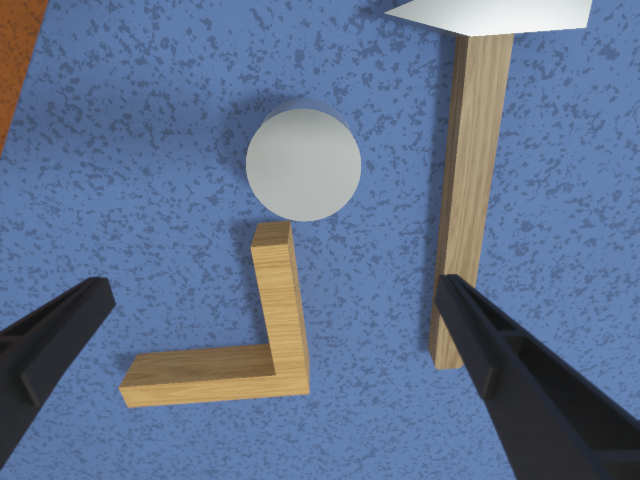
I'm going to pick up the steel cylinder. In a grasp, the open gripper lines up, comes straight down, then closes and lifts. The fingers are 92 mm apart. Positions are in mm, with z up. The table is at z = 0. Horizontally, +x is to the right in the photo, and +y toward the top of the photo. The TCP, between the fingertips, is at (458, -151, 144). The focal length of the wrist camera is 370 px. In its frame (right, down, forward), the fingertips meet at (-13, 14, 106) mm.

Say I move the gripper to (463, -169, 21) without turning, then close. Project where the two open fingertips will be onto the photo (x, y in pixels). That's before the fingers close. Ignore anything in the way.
(226, 196) and (379, 195)

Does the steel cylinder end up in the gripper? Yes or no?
No

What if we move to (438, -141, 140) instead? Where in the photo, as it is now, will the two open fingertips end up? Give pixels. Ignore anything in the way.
(37, 255) and (367, 253)

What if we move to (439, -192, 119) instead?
(120, 340) and (353, 337)

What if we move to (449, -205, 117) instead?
(156, 359) and (377, 356)

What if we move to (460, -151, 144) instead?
(118, 290) and (441, 287)

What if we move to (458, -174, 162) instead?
(103, 400) and (443, 395)

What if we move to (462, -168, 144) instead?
(139, 336) and (439, 333)

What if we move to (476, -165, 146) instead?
(182, 332) and (489, 328)
